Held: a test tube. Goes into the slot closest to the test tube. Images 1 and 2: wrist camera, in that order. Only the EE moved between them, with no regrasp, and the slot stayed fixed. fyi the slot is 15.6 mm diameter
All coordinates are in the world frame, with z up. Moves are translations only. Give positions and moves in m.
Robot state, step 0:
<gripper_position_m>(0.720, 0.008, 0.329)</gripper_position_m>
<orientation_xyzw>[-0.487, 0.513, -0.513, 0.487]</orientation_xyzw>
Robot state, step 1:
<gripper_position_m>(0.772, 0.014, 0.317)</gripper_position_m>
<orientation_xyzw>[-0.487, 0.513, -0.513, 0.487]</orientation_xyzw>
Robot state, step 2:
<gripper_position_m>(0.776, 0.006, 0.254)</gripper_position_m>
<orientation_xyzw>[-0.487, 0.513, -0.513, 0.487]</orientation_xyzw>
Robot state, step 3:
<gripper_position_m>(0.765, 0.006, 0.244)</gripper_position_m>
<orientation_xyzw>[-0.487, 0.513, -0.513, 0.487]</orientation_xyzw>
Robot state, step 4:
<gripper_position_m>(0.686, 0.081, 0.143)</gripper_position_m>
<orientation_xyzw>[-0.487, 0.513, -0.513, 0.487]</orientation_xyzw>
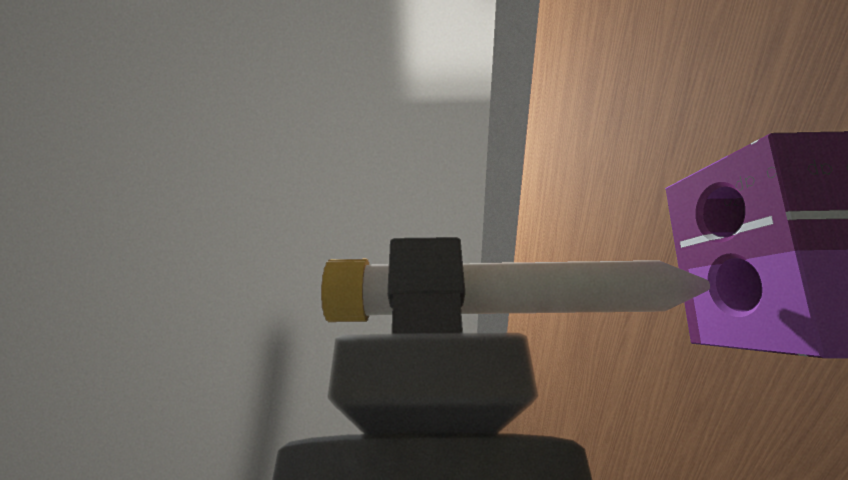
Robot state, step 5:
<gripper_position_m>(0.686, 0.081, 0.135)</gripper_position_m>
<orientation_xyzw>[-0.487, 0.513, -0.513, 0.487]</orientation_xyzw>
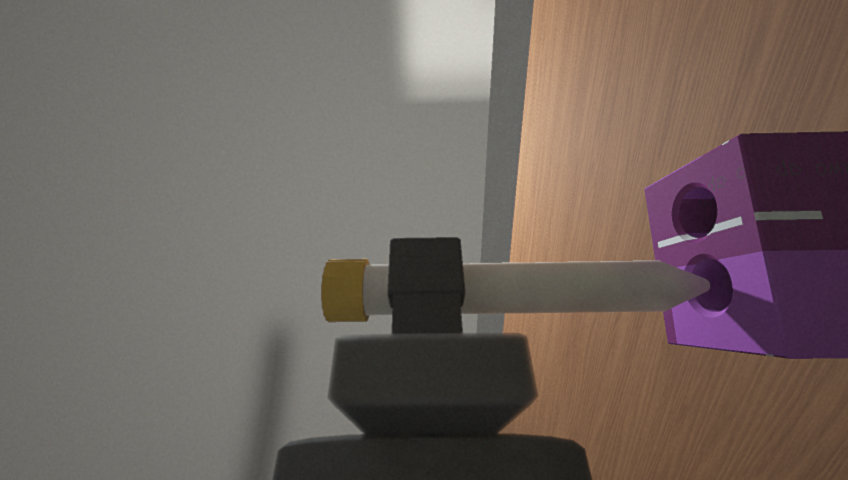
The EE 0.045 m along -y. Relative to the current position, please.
(0.000, -0.045, 0.000)
